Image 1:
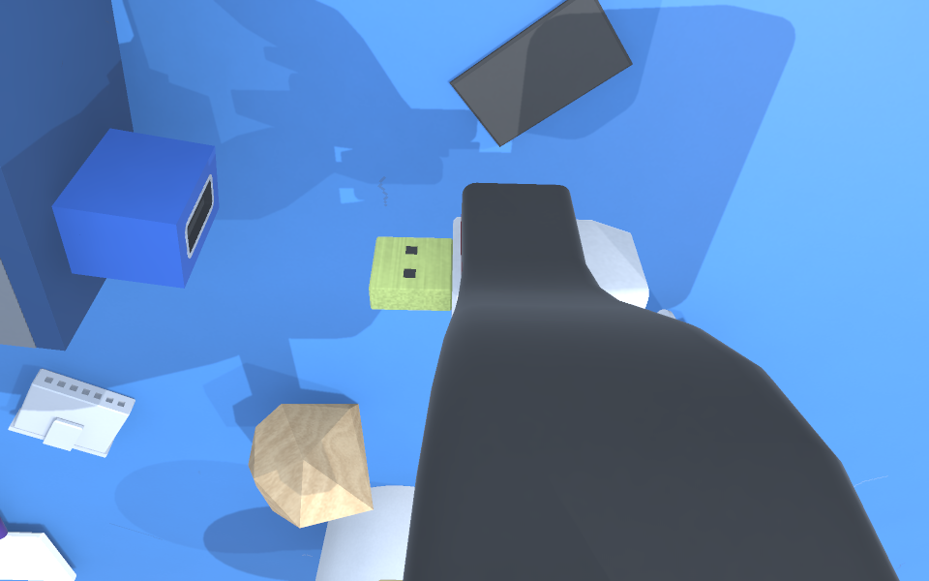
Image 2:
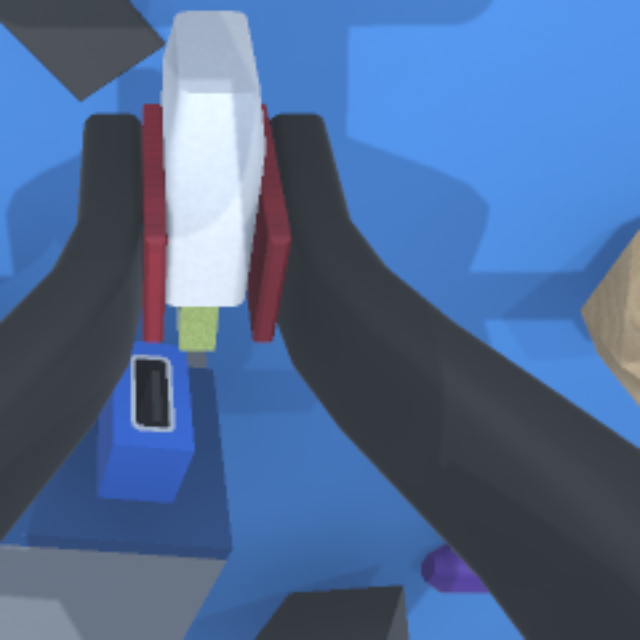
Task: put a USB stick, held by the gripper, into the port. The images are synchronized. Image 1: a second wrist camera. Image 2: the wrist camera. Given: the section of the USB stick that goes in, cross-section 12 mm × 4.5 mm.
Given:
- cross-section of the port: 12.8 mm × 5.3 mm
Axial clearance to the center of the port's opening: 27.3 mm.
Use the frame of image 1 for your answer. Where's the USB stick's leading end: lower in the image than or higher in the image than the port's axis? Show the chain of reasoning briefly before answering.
Tip at (373, 271), port at (200, 215)
Gap along the axis ≈ 27.3 mm
Pushed straight in, it lands at (186, 244)
Its miss has a component of 31.5 px down in the image
Scale that way ≈ 6.68 px/mm
Offset = 31.5 / 6.68 = 4.7 mm
Answer: Lower
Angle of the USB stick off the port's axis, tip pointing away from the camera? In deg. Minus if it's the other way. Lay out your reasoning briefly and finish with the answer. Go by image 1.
If it were straight, the USB stick would be seen about 91° from end-on
It's seen about 83° from end-on
Its rear end leans 91 - 83 = 8° toward the camera, so its tip points away from the camera
Answer: 8
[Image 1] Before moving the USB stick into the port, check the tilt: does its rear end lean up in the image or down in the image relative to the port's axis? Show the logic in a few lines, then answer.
Tip at (373, 271)
30 mm back along its center line: (569, 276)
If it were straight, that would be at (560, 298)
The difference has a component of 23.8 px up in the image
At about 6.38 px/mm, that's 23.8 / 6.38 = 3.7 mm
Its rear end leans asin(3.7 / 30) = 7° that way, so its tip points down in the image
Answer: Up
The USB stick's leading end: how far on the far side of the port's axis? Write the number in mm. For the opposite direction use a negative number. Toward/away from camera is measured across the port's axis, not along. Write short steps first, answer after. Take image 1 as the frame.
Image 1: tip at (373, 271), port at (200, 215)
Image 2: tip at (194, 314), port at (151, 392)
Let g be the gap along the axis, d the offset away from image 1's camera, and s the offset downward in image 1
s ≈ 4.7 mm
In image 1 it looks 25.1 mm out along the axis: 0.97 g + 0.24 d - 0.01 s = 25.1
In image 2 it looks 11.1 mm out along the axis: 0.61 g + 0.72 d - 0.33 s = 11.1
Solving: g = 27.3 mm, d = -5.6 mm
Answer: -5.6
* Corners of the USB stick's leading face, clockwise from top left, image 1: (376, 235), (378, 257), (370, 310), (368, 288)
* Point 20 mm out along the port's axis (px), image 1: (331, 235)
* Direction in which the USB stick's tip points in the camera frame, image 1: [-1.00, -0.02, -0.02]
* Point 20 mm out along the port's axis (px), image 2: (179, 309)
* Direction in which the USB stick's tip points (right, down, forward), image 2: [0.00, 0.73, 0.69]
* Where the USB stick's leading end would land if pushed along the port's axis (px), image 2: (153, 431)
